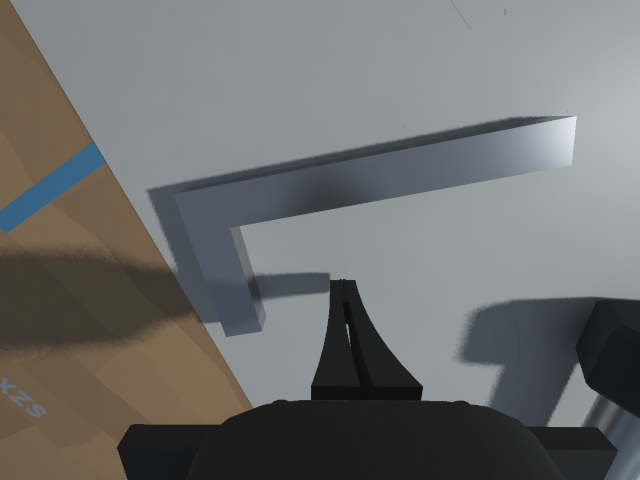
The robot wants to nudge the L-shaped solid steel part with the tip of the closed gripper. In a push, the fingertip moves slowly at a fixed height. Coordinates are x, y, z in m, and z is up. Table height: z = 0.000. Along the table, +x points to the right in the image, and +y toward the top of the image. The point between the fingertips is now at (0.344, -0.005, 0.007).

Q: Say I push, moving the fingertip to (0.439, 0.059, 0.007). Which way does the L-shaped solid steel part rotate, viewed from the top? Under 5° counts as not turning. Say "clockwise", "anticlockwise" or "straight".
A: straight

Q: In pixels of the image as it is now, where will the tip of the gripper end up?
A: (609, 134)

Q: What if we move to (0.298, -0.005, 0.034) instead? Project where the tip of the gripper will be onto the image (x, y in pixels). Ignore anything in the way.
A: (218, 327)
